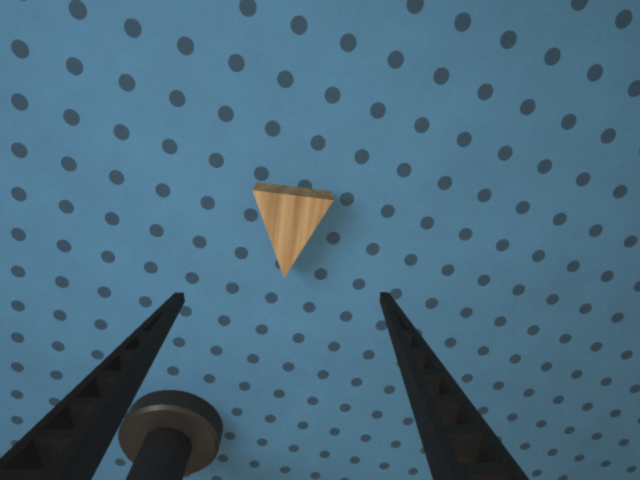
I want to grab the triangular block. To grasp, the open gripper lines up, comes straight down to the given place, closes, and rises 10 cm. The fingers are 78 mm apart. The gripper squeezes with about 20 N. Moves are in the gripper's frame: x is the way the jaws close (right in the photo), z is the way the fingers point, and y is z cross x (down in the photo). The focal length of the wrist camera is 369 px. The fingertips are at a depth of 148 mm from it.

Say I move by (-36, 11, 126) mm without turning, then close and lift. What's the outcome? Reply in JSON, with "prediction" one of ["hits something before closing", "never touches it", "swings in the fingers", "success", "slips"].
{"prediction": "hits something before closing"}
